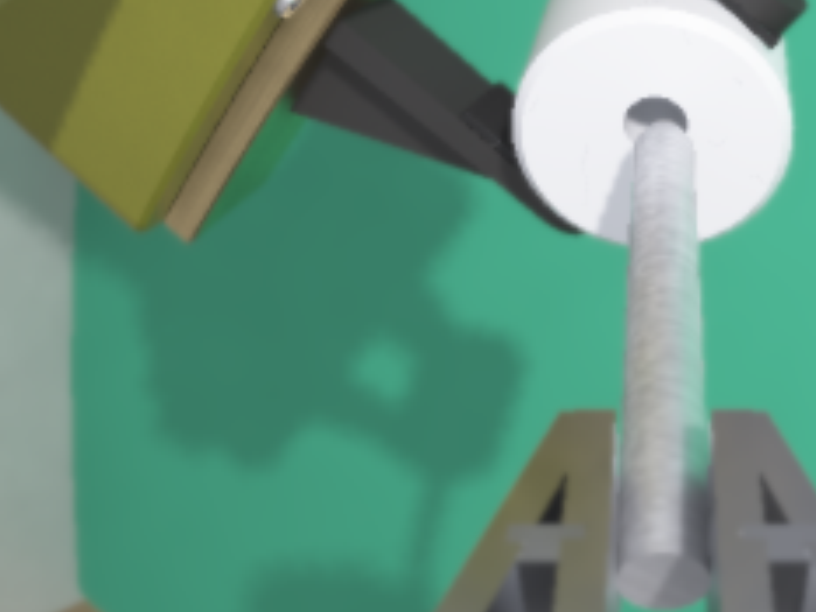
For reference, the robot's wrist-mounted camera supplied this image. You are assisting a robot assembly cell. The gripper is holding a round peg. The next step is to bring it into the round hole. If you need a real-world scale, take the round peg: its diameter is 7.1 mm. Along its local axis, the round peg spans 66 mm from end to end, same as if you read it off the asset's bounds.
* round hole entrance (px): (655, 124)
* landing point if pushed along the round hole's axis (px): (663, 131)
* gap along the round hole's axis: 0.0 cm
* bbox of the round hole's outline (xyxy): [623, 96, 688, 152]
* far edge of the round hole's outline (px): (652, 152)
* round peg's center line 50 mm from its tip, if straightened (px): (636, 433)
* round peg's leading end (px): (663, 132)
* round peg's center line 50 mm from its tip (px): (663, 433)

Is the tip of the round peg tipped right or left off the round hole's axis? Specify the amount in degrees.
left, 3 deg

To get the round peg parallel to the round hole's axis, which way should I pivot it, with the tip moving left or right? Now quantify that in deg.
right, 3 deg

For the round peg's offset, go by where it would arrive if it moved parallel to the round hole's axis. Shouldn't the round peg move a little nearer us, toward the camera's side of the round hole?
Yes

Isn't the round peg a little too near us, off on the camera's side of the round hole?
No
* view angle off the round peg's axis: 30 deg
